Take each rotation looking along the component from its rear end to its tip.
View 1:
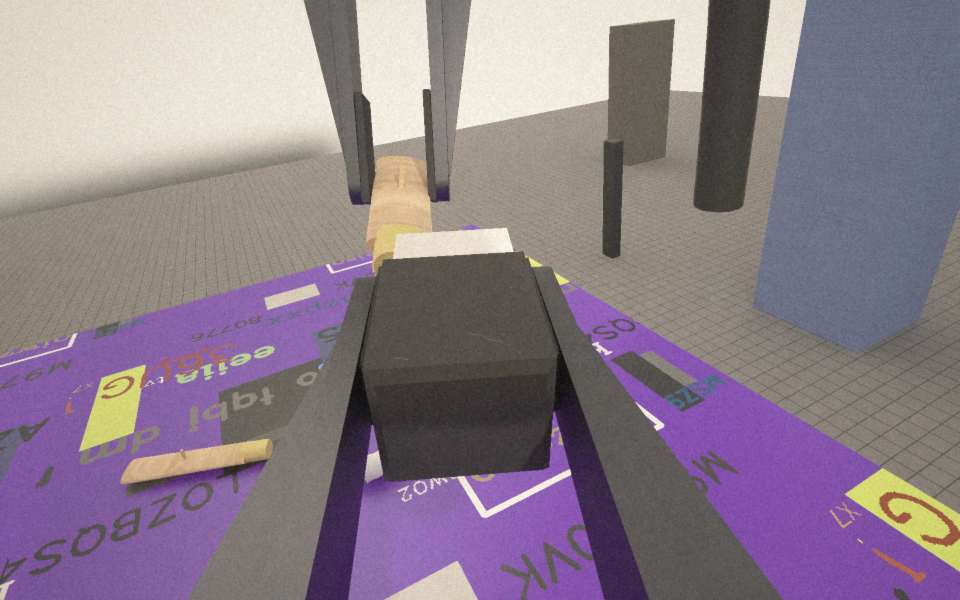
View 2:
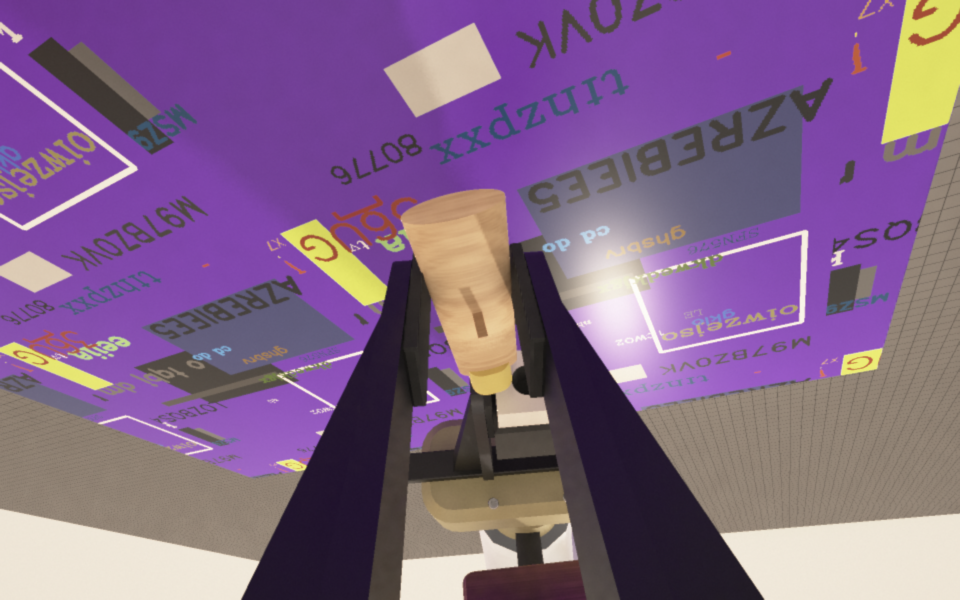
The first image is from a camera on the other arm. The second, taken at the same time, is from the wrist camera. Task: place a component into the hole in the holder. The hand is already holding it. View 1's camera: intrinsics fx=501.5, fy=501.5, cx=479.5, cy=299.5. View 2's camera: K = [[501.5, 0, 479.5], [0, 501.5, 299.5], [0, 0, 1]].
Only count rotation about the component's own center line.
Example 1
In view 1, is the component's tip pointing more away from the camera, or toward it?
toward

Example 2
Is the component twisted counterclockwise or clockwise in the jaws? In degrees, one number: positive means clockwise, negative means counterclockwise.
-8
